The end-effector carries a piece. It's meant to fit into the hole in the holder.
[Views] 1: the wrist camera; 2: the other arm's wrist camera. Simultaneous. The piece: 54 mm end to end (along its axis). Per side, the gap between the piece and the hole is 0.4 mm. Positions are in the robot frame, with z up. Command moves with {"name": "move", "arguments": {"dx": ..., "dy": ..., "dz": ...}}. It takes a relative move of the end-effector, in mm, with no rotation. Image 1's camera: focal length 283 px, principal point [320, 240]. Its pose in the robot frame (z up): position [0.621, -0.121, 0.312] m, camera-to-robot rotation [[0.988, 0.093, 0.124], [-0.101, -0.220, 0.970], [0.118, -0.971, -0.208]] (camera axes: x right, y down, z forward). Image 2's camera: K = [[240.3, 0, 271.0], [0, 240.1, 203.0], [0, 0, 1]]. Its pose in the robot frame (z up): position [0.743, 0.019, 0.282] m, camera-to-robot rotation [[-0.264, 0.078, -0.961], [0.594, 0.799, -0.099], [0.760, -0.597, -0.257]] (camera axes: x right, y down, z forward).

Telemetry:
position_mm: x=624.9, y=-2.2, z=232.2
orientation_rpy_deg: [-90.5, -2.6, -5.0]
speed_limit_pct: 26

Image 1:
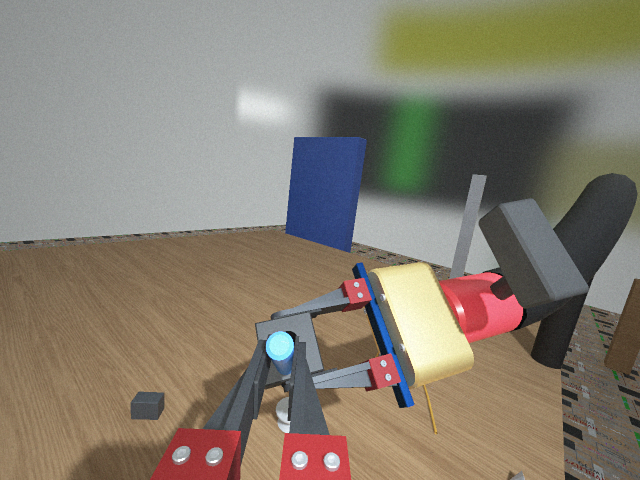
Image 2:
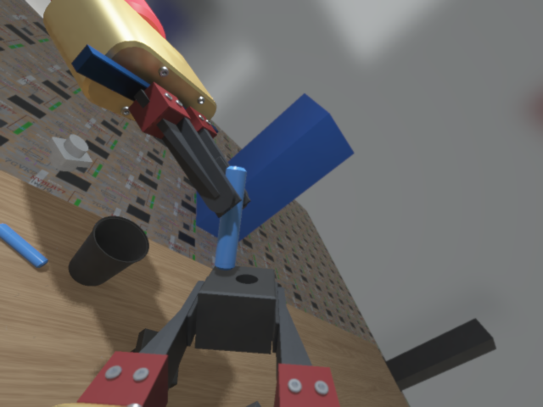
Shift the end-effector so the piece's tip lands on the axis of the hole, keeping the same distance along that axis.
{"name": "move", "arguments": {"dx": 0.5, "dy": 9.1, "dz": 9.7}}
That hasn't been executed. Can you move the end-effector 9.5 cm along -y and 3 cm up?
{"name": "move", "arguments": {"dx": 0.0, "dy": -95.0, "dz": 30.0}}
